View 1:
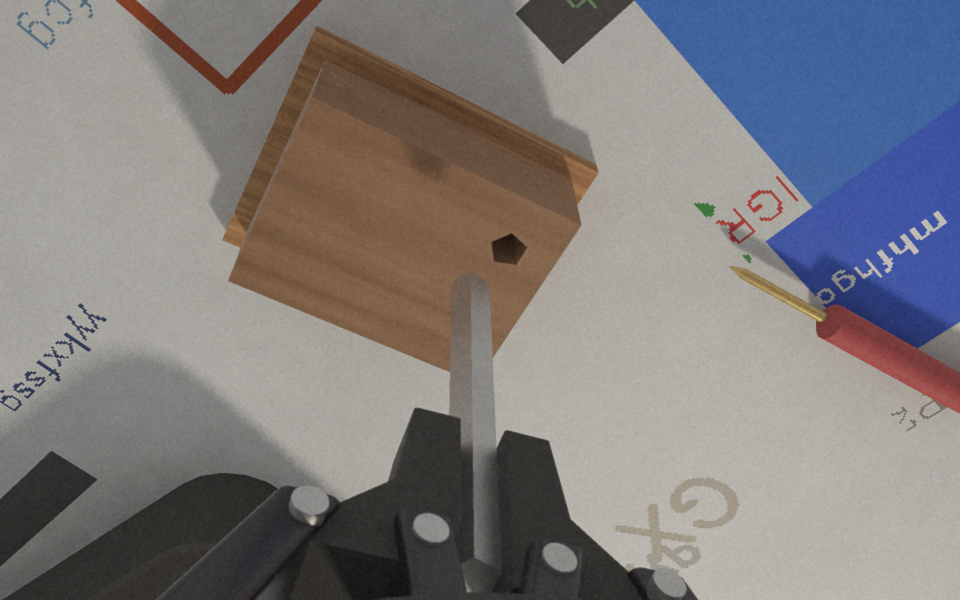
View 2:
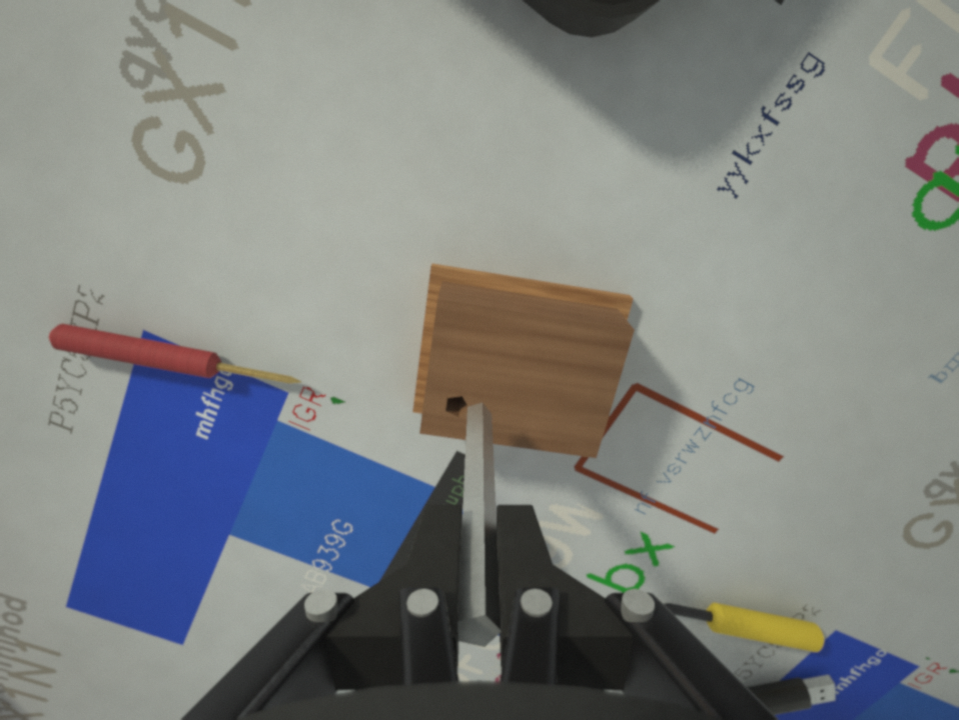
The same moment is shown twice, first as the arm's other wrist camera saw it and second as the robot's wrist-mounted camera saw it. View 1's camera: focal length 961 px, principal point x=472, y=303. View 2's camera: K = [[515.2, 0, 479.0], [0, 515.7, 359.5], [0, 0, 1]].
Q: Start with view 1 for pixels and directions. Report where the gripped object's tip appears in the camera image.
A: x=470, y=287
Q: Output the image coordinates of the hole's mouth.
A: x=508, y=249
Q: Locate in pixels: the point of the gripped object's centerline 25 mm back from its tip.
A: x=471, y=367
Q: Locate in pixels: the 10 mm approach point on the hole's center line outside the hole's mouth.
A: x=510, y=276
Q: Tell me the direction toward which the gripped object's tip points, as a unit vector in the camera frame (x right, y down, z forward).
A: [-0.01, -0.55, 0.83]
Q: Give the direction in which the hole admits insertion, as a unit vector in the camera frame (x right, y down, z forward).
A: [-0.01, -0.55, 0.83]
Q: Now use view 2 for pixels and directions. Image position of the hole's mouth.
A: x=456, y=406
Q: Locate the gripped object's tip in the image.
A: x=478, y=413
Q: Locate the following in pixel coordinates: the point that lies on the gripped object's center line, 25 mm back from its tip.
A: x=478, y=465
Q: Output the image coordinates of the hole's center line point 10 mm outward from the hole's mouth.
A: x=455, y=422
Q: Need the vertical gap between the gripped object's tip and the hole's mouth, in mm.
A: 12
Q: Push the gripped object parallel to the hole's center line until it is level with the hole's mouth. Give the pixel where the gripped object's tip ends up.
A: x=478, y=394
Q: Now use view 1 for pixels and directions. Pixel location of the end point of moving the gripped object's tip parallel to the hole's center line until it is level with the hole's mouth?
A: x=469, y=256
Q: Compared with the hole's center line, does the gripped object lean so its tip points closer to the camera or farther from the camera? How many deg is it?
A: 0 degrees
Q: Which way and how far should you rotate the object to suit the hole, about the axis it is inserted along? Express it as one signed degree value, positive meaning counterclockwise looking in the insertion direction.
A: -9°
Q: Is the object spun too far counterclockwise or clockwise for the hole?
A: Counterclockwise
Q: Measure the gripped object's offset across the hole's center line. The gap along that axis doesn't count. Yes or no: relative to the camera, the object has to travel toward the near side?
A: Yes
